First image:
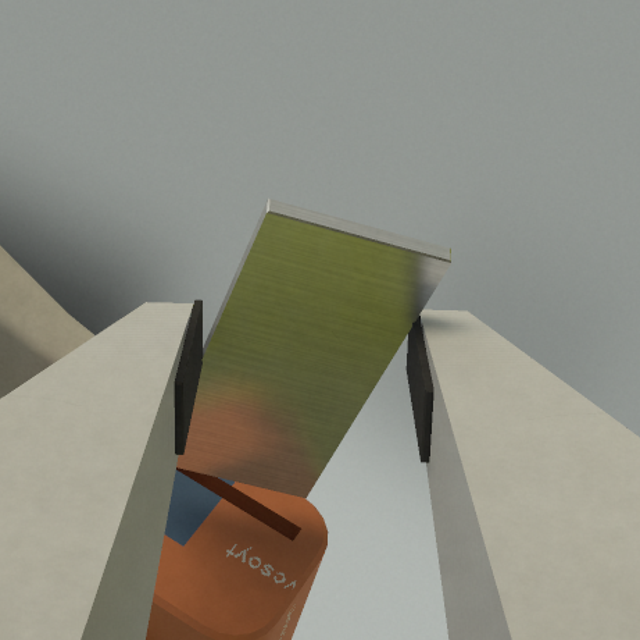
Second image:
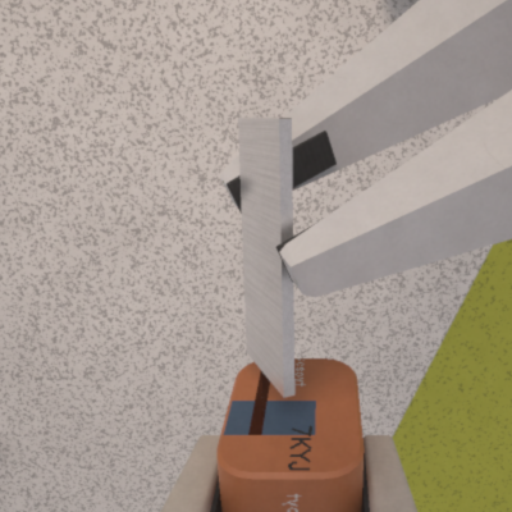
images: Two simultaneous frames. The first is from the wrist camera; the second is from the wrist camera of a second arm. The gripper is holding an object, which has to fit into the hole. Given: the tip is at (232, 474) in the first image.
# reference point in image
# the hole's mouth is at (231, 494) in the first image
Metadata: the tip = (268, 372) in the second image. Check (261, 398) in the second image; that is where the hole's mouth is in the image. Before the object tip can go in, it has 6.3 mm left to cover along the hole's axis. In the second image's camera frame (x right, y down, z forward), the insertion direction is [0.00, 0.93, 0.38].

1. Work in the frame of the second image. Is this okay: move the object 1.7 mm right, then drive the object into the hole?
Not yet. That move goes the wrong way. Tilt the object's tail end 8° to the near side, pivoting on its tip. Roll it 27° clockwise, as seen from its tail end. Move the object 1.7 mm left. Then push it straight in.
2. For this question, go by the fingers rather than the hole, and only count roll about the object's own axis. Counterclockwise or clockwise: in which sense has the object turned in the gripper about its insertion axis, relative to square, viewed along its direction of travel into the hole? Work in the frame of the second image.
Clockwise
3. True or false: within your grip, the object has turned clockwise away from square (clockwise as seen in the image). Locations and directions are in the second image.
True
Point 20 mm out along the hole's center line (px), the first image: (258, 400)
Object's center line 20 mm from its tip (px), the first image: (278, 387)
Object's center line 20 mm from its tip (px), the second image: (266, 275)
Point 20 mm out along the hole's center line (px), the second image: (256, 311)
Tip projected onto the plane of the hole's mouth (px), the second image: (270, 398)
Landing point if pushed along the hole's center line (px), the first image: (224, 502)
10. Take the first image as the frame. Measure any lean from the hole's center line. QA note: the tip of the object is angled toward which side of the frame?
Left
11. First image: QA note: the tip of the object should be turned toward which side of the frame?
Right
